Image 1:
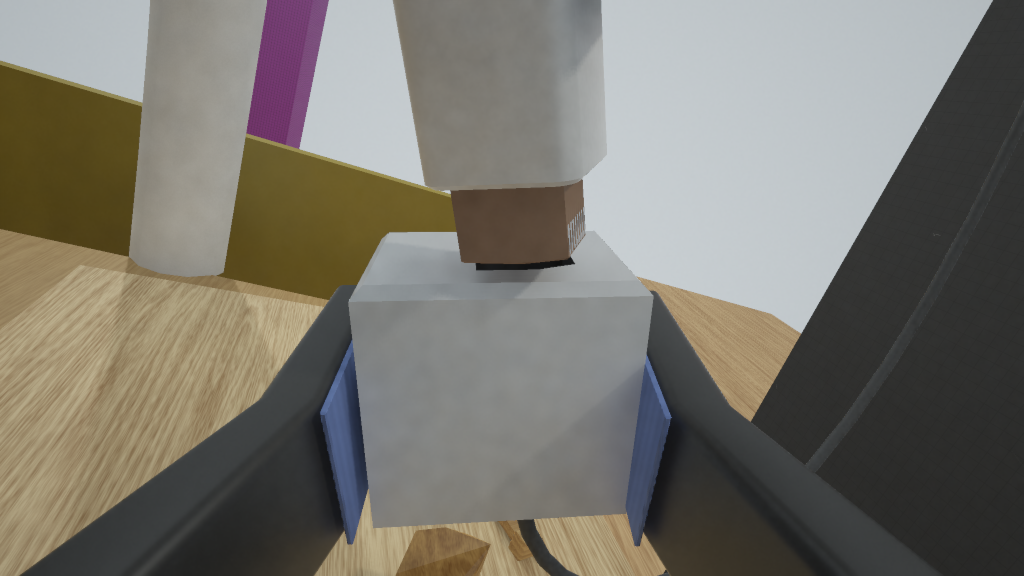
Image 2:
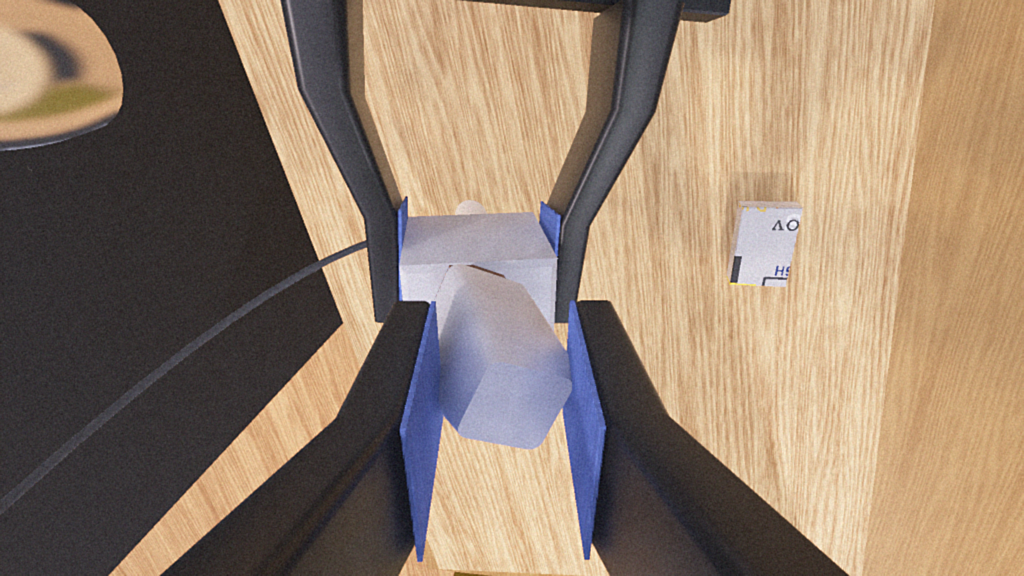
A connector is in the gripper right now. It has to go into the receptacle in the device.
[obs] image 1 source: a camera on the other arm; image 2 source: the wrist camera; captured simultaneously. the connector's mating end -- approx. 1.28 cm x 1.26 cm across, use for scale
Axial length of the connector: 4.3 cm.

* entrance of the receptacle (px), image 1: x=522, y=254
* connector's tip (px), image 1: x=528, y=247
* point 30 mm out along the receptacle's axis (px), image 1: x=527, y=20
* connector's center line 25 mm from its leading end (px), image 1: x=505, y=27
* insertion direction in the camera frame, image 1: [-0.02, 0.93, 0.36]
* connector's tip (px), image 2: x=467, y=289
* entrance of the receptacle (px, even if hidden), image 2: x=467, y=313
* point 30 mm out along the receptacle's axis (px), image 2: x=475, y=390
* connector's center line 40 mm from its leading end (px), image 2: x=511, y=396
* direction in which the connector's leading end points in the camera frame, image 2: [-0.25, -0.43, 0.87]
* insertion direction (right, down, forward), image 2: [-0.13, -0.45, 0.89]
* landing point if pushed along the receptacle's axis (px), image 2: x=466, y=283
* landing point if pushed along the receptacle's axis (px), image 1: x=527, y=273
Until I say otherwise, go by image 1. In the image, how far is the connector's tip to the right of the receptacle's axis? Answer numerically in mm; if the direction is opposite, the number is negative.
0.8
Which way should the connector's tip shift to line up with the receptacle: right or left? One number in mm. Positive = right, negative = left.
-0.8
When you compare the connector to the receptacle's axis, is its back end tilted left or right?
left
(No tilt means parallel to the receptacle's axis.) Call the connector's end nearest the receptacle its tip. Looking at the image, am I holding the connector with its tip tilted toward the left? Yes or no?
No
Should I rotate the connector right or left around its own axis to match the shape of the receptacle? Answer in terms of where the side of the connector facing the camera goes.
right
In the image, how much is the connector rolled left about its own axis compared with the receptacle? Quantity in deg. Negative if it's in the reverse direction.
25.2
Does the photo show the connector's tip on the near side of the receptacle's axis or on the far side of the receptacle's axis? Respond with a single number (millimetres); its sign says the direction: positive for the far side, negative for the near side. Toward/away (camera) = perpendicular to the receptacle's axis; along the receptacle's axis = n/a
-8.2
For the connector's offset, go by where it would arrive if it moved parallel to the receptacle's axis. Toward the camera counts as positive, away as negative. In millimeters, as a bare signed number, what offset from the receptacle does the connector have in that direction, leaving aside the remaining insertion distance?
8.2
